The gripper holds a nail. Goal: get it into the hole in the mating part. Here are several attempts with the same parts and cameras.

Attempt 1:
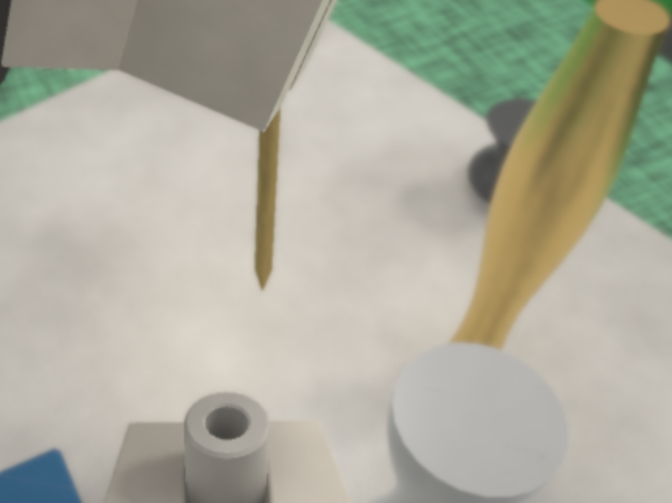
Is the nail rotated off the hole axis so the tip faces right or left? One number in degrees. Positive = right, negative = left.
0
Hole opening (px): (226,421)
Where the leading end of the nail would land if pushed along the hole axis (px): (261,299)
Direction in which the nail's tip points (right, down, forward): [0.00, 0.79, 0.61]

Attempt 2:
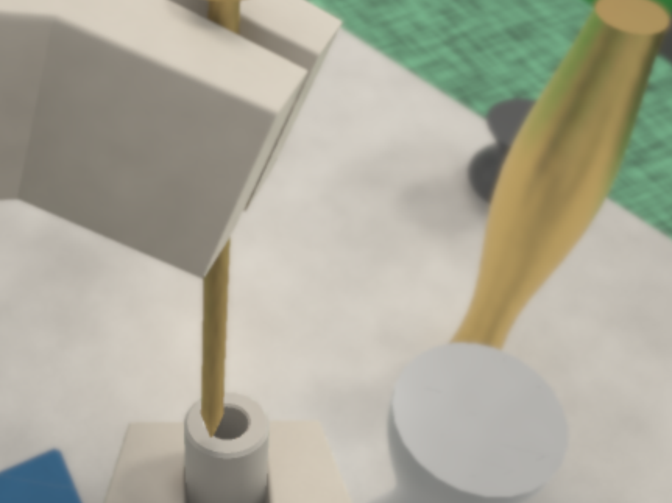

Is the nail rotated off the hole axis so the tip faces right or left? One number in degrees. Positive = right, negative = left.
-1
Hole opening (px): (226,421)
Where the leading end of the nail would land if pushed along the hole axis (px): (211,441)
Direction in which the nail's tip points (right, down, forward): [-0.03, 0.81, 0.59]

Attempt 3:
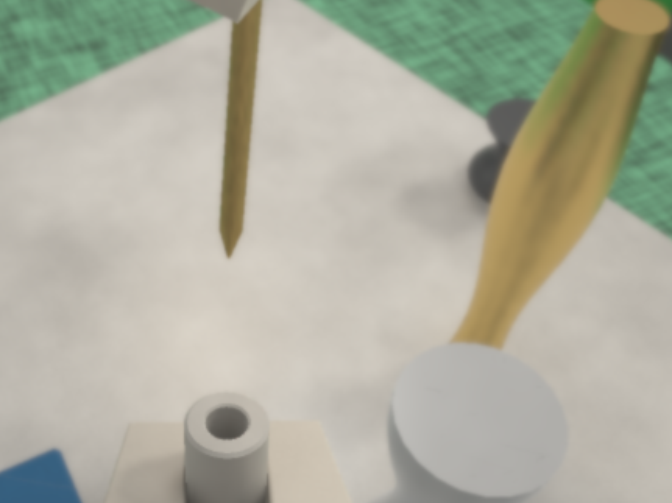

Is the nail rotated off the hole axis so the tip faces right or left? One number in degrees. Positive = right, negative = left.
-3
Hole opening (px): (226,421)
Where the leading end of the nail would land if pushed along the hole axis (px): (226,391)
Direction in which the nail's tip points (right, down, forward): [-0.05, 0.78, 0.62]

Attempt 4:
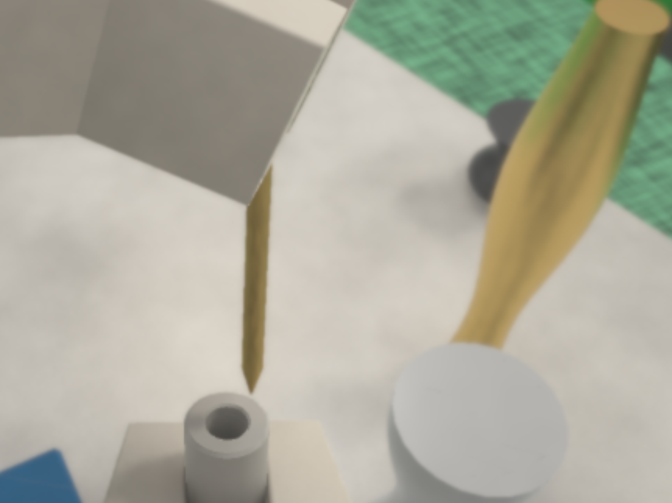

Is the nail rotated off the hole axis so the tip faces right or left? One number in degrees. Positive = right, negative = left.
0
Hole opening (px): (226,421)
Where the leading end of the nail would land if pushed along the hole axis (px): (250,410)
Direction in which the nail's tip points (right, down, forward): [-0.01, 0.87, 0.49]

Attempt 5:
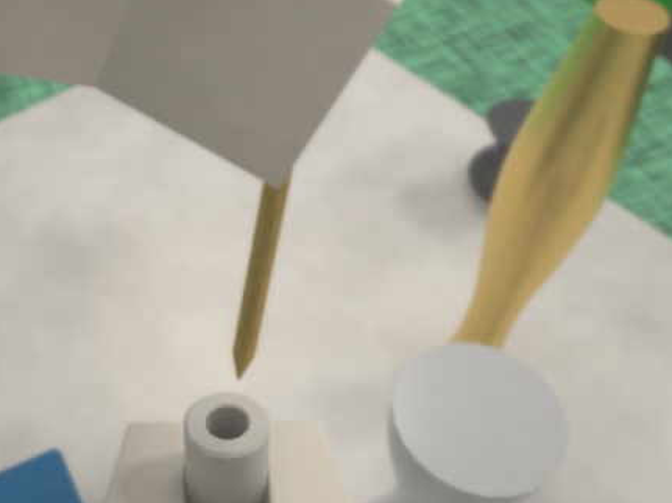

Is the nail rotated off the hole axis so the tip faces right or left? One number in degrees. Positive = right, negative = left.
-7
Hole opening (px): (226,421)
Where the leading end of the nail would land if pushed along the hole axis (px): (237,424)
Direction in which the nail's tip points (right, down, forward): [-0.13, 0.81, 0.57]

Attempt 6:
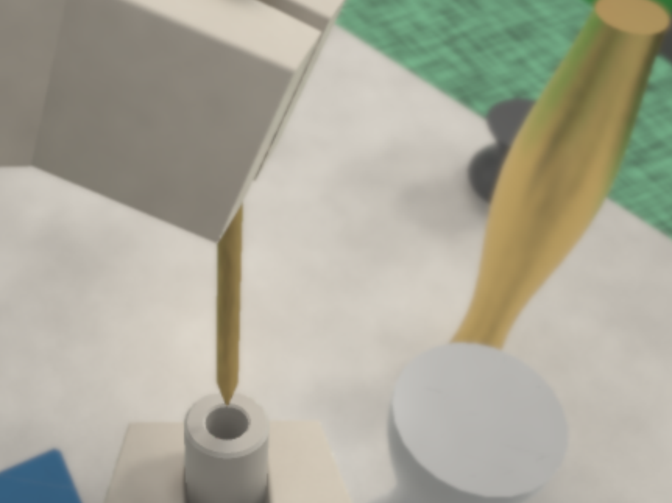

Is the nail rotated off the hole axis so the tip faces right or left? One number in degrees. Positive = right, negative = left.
0
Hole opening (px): (226,421)
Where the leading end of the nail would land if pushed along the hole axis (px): (226,421)
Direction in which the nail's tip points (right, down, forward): [0.00, 0.79, 0.61]

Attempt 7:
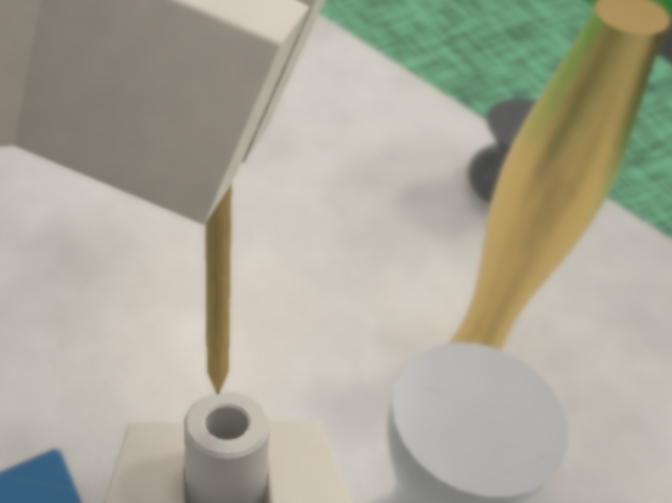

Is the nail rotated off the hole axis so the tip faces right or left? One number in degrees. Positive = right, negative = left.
0
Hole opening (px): (226,421)
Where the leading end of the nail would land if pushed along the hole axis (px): (217,422)
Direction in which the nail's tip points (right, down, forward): [0.00, 0.79, 0.61]
